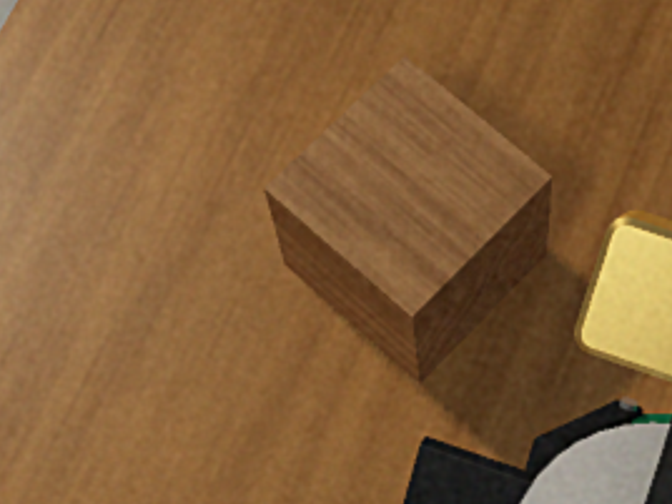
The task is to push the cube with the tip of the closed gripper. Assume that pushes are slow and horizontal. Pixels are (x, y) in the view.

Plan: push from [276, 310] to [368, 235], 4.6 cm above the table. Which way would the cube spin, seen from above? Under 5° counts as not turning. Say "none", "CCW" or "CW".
none
